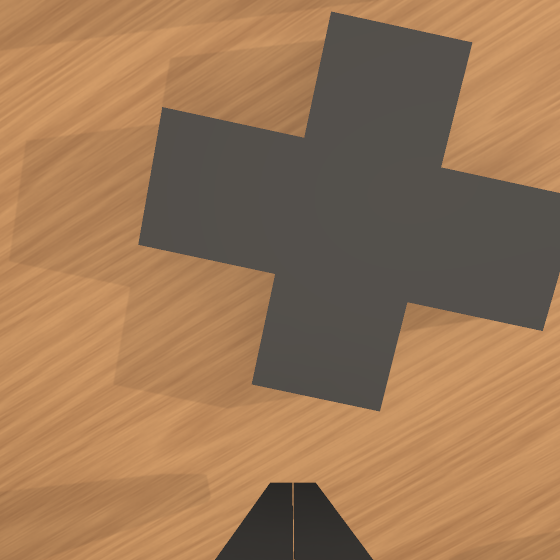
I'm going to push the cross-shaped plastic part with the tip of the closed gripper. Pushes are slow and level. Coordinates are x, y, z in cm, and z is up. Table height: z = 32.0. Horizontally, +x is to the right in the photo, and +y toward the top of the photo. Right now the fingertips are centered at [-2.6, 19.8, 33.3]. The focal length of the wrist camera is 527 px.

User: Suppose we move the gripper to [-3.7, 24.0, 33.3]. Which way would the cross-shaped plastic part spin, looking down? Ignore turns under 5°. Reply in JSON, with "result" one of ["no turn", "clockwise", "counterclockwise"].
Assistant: {"result": "clockwise"}
